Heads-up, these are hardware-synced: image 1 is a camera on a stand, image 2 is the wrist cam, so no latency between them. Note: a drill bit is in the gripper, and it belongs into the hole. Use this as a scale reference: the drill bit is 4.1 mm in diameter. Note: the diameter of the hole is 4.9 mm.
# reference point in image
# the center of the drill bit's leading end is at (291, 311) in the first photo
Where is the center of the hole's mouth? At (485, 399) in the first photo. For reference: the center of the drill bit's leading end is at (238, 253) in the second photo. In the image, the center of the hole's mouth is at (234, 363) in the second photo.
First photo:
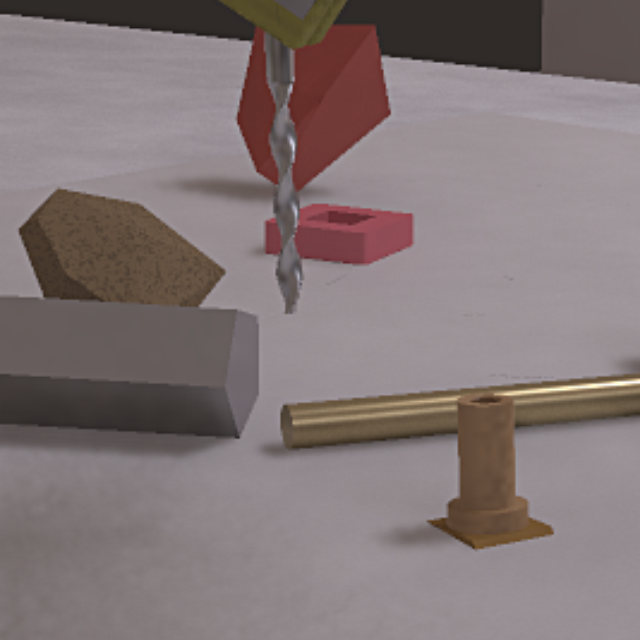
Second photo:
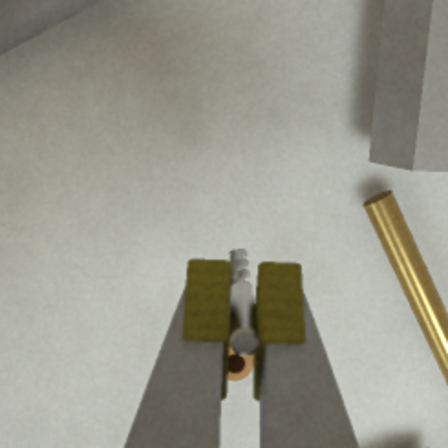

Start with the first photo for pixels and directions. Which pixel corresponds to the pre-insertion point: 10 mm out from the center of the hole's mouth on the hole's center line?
(483, 337)
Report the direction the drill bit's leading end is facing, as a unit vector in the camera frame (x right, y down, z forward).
[-0.01, 0.97, 0.24]
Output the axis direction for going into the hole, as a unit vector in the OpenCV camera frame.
[-0.01, 0.97, 0.24]
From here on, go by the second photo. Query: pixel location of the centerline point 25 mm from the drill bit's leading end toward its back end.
(240, 279)
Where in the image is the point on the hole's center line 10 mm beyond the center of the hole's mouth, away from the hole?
(235, 377)
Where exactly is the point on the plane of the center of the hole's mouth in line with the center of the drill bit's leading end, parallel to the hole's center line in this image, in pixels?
(237, 242)
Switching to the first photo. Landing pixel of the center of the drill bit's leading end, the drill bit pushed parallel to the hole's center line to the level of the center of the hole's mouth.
(295, 398)
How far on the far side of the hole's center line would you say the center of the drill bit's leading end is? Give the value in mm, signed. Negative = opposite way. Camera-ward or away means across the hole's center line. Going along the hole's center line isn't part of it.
+5.4
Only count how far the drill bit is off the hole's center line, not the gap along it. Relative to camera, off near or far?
Far
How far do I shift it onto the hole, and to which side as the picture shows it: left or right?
29.6 mm to the right
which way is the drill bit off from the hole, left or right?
left
